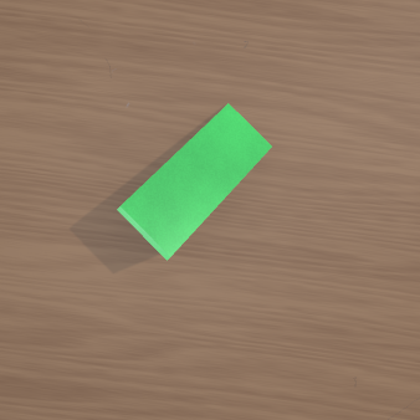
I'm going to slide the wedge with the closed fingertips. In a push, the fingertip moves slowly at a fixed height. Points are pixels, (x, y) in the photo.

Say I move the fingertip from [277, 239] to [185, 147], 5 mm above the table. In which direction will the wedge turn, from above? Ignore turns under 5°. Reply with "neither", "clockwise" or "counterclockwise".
counterclockwise
